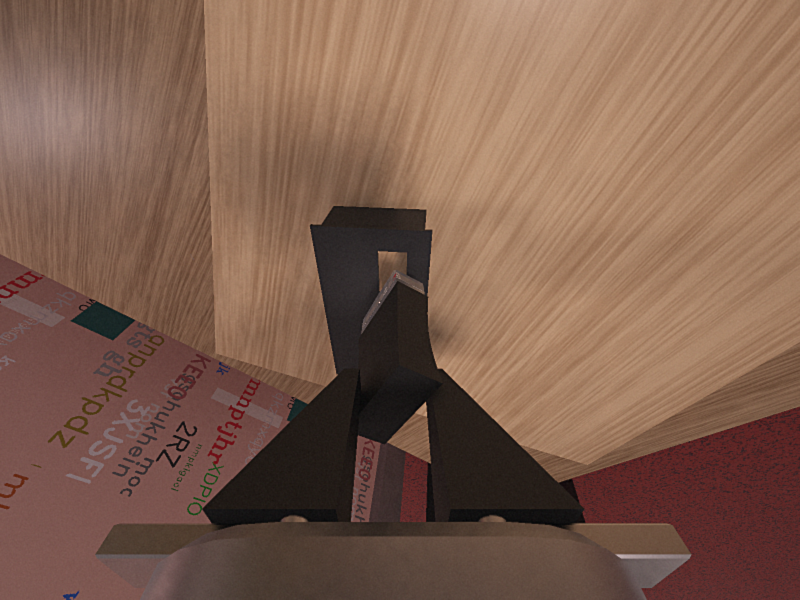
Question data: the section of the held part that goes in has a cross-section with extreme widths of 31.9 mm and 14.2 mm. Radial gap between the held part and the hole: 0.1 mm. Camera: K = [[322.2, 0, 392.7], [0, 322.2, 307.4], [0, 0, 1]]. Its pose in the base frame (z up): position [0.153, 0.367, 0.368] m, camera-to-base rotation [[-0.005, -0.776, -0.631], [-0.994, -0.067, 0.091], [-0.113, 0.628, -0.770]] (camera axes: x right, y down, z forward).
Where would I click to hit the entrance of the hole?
(392, 279)
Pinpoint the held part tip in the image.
(392, 284)
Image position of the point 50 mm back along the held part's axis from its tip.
(391, 348)
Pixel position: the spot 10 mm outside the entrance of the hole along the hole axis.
(390, 290)
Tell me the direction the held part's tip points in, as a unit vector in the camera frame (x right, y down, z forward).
[0.00, -0.56, 0.83]
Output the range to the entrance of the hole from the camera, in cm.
16.7 cm
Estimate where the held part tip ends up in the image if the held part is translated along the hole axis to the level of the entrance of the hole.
(392, 283)
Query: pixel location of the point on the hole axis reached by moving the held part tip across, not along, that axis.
(392, 280)
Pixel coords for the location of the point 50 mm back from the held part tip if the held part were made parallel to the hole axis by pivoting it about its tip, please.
(377, 356)
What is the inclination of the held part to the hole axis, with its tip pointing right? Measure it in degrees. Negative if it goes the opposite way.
-5
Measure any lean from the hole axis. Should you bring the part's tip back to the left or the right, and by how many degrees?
The right, 5°
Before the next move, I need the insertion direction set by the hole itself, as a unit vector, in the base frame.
[0.00, 0.00, -1.00]
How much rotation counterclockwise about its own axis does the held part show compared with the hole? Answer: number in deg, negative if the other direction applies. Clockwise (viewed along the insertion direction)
-30
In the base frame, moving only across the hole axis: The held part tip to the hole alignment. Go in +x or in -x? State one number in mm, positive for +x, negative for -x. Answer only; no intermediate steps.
+2.3
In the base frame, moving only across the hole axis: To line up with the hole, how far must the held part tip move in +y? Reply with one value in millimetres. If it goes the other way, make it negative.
-0.1
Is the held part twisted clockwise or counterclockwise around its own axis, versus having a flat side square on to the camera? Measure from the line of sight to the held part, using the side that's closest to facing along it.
Clockwise
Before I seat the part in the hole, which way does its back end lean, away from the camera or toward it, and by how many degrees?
Toward the camera, by 6 degrees.
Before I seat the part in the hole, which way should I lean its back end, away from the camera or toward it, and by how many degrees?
Away from the camera, by 6 degrees.
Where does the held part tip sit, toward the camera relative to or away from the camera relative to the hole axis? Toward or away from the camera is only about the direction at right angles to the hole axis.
Away
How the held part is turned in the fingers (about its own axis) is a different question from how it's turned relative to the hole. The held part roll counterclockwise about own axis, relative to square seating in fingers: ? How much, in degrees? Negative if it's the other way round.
-30
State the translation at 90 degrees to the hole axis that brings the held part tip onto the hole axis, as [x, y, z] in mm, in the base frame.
[2.3, -0.1, 0.0]
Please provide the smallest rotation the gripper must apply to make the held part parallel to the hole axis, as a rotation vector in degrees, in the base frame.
[-6, -5, 0]
